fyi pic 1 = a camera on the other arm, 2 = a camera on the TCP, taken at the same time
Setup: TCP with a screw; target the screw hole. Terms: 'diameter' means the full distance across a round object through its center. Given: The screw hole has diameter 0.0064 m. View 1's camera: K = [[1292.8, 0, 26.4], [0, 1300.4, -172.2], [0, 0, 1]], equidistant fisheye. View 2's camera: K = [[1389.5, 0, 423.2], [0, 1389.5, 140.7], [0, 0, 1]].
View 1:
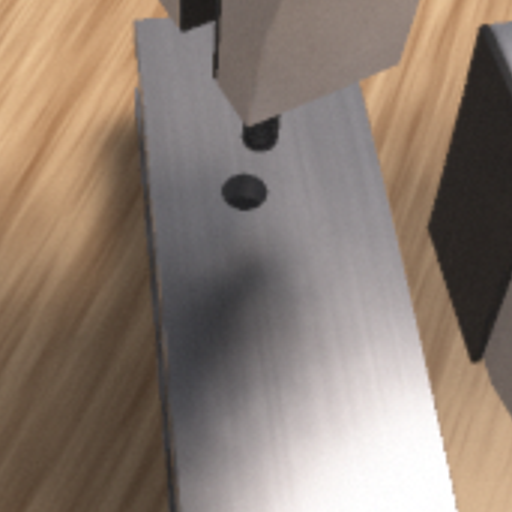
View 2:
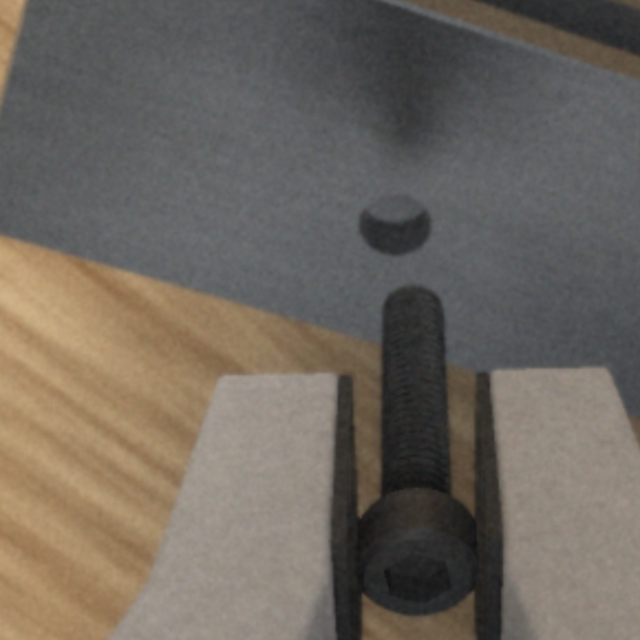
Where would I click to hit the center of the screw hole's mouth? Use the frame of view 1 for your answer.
[244, 191]

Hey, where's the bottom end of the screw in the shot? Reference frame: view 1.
[259, 138]

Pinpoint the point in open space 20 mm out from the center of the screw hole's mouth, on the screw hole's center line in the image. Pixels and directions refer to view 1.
[253, 99]

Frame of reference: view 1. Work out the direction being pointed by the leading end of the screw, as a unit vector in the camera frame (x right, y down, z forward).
[0.07, 0.79, 0.61]

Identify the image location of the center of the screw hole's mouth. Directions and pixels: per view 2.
[395, 225]

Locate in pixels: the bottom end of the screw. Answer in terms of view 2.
[412, 308]

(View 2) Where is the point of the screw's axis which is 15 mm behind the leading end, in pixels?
[415, 436]

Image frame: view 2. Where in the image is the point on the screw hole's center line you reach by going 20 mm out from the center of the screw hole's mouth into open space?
[395, 371]

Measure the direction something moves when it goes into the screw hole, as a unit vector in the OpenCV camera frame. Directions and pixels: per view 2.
[-0.02, -0.50, 0.87]

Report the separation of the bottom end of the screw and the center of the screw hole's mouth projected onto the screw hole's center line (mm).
13

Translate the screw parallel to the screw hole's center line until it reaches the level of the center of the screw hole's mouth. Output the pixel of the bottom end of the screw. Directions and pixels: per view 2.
[410, 218]

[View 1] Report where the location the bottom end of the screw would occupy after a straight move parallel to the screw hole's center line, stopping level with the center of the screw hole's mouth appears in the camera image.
[253, 197]

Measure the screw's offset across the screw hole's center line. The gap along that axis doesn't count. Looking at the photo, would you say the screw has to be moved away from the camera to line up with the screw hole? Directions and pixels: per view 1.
Yes

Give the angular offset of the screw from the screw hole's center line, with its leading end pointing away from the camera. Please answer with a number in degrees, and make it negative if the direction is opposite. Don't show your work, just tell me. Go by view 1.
0

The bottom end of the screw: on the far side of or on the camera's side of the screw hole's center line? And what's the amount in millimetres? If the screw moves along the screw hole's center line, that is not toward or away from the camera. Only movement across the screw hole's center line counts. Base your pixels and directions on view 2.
1 mm to the camera's side

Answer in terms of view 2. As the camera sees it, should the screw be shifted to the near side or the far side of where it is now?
the far side
